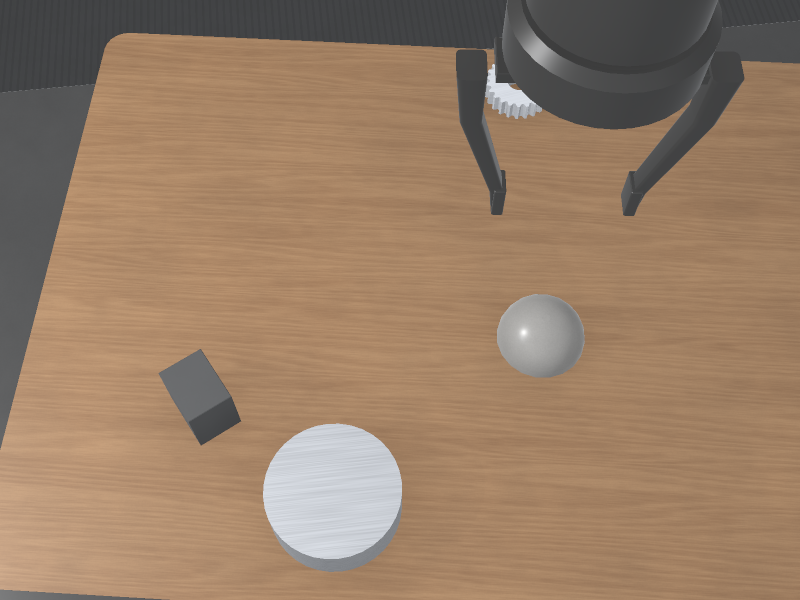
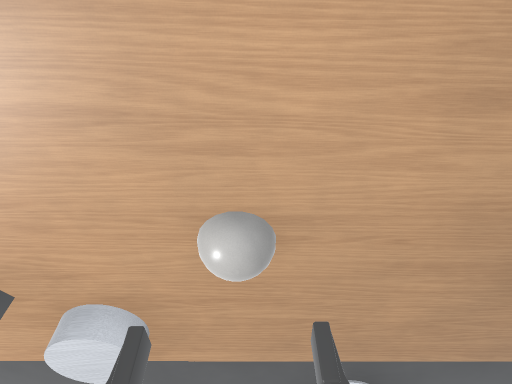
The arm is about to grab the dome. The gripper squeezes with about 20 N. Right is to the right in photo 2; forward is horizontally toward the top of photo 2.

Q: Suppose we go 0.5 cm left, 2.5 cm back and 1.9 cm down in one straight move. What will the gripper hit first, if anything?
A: Nothing
